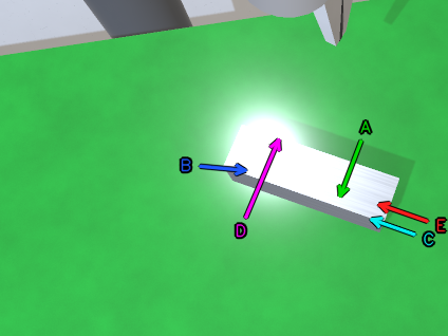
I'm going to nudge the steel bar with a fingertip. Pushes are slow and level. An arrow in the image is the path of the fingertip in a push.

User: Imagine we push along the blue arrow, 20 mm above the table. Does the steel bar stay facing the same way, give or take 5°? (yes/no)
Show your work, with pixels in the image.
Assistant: The push goes from (200, 166) to (244, 170).
In the image, it goes mostly right.
The center of mass is at (312, 179).
The push's line passes through the center of mass.
Pushing right, through the center of mass, slides it with almost no turn.
Answer: yes
